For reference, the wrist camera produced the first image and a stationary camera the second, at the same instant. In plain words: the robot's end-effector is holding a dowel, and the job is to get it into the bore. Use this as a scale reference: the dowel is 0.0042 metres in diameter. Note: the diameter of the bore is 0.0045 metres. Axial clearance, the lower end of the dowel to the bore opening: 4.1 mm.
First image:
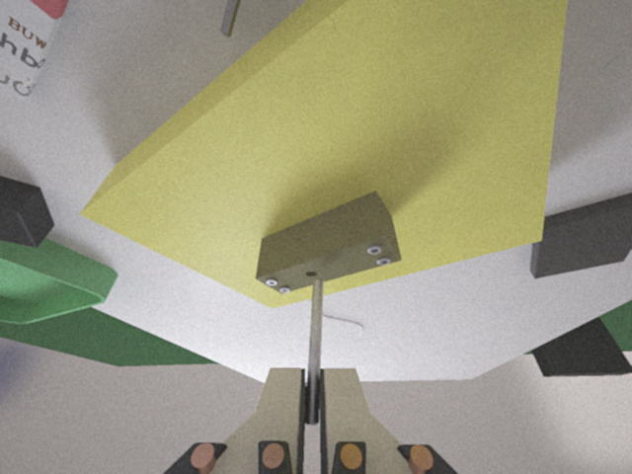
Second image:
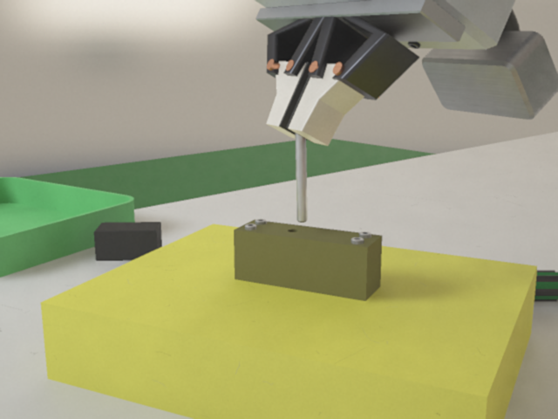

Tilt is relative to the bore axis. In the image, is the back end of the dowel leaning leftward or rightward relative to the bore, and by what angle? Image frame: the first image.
Leftward, 3°
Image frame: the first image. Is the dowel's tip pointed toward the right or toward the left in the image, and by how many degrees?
Toward the right, 3°
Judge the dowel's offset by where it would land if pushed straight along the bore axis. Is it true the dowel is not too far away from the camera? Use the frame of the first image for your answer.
Yes
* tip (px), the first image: (318, 280)
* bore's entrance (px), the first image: (311, 274)
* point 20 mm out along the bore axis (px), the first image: (310, 323)
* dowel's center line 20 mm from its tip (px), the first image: (315, 332)
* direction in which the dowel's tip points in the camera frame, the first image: [0.06, -0.80, 0.60]
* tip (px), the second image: (302, 221)
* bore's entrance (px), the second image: (293, 230)
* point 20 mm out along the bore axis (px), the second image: (293, 182)
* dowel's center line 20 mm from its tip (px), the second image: (301, 172)
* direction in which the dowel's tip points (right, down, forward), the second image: [0.03, 0.98, 0.20]
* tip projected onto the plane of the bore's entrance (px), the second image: (302, 231)
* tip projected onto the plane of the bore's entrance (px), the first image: (318, 271)
